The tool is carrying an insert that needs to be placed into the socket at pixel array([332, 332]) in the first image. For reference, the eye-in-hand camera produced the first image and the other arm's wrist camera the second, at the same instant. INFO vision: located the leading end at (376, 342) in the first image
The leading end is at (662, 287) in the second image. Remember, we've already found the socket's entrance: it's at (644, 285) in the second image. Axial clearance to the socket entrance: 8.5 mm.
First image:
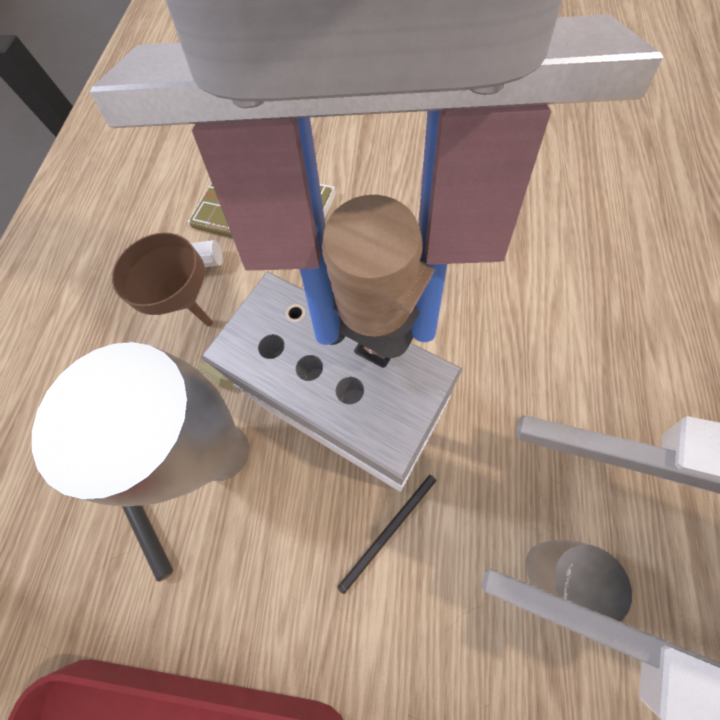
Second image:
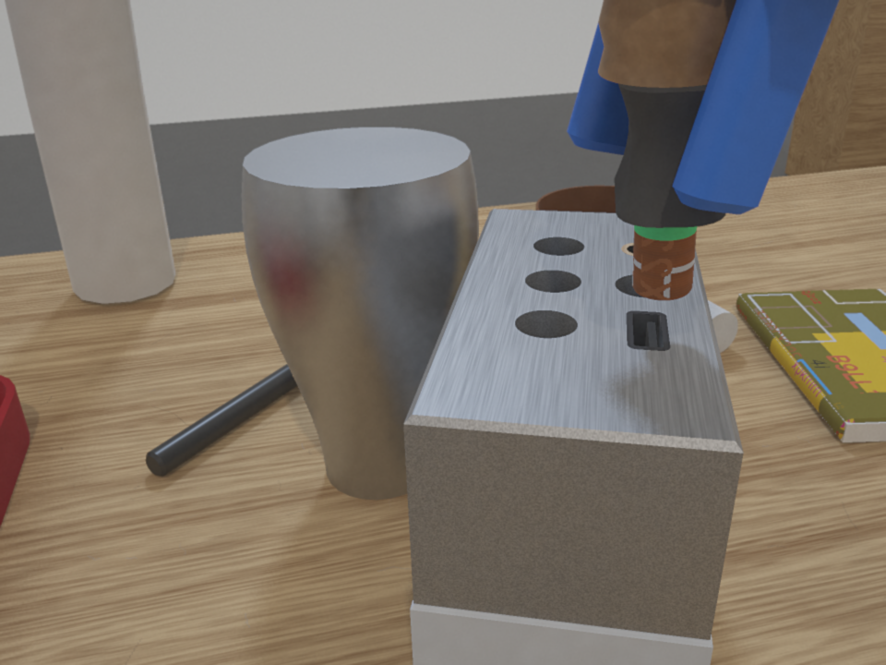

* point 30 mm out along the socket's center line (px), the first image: (319, 293)
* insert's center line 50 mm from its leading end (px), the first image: (373, 275)
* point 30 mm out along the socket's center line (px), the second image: (659, 128)
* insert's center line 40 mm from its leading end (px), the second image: (675, 35)
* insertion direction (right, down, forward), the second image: [0.02, 0.89, 0.46]
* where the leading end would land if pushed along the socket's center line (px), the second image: (657, 333)
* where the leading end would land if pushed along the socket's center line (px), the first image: (377, 351)

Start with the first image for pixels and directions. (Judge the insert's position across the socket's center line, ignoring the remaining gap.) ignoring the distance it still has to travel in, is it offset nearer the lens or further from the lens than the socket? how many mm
nearer the lens, 12 mm

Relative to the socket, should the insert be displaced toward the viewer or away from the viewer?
Away from the viewer

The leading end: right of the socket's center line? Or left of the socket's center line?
right

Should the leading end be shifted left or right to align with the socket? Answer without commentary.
left

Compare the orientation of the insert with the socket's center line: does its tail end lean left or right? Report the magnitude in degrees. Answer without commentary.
right, 1 degree

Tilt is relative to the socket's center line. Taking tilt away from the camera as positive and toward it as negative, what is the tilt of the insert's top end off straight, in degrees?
-5°

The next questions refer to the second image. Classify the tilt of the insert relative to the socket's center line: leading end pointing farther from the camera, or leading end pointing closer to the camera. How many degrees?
farther, 4 degrees

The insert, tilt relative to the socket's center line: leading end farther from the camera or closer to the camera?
farther

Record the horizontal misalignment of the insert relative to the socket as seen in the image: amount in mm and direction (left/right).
3 mm right

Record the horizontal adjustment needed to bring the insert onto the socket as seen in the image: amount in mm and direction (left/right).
3 mm left

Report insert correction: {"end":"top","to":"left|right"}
{"end":"top","to":"right"}
